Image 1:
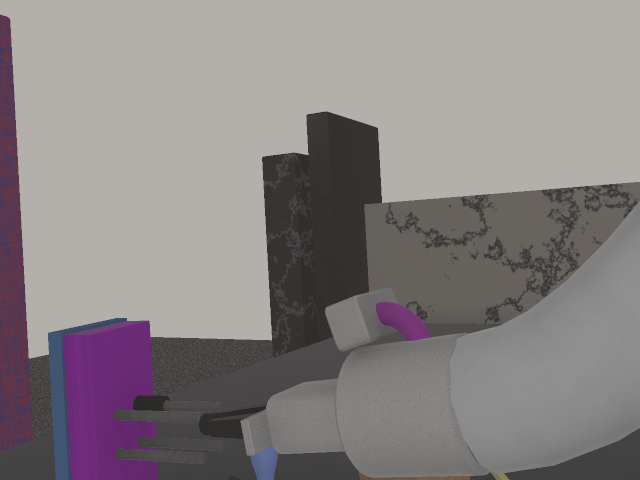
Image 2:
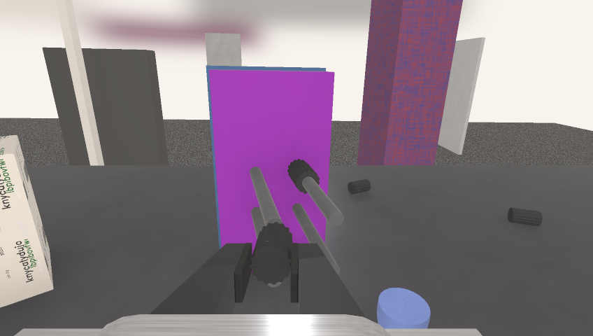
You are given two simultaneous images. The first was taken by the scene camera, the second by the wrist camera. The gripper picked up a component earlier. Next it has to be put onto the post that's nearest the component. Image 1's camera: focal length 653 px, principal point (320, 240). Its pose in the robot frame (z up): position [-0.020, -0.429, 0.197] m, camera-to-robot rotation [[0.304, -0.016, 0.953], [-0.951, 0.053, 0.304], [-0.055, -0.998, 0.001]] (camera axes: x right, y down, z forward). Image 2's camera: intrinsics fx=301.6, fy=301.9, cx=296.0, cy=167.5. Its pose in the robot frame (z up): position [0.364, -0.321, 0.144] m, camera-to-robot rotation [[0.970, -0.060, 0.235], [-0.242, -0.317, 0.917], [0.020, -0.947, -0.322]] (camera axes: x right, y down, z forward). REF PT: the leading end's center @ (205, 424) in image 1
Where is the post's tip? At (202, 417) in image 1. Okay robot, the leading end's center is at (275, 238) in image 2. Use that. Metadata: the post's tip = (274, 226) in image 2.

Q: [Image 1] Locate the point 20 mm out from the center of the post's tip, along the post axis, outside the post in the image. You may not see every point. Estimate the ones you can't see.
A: (228, 418)
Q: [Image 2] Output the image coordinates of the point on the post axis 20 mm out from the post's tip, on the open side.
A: (284, 252)
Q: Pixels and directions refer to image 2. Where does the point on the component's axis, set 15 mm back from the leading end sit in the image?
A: (272, 254)
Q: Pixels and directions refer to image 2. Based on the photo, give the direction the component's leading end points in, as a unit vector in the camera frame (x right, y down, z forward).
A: [0.00, -0.17, 0.99]
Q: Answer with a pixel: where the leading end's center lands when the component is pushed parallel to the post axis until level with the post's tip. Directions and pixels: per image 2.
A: (274, 235)
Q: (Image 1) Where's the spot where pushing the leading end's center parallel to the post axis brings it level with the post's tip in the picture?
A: (203, 424)
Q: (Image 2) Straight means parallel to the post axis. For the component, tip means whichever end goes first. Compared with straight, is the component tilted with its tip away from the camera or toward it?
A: It's tilted with its tip away from the camera.
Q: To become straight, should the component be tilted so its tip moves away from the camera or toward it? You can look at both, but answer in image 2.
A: It should be tilted so its tip moves toward the camera.
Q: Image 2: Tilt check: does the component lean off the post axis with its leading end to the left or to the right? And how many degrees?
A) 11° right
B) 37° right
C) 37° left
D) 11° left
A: A
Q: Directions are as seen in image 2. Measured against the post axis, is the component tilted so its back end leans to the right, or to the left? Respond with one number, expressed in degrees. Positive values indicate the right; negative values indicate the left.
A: -11
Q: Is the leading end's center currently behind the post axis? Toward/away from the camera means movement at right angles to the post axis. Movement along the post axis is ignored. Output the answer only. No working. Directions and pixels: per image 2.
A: Yes
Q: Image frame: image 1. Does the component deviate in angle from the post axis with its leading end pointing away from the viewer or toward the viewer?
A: Away
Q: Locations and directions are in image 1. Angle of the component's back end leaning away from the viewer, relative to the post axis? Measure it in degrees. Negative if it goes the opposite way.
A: -16
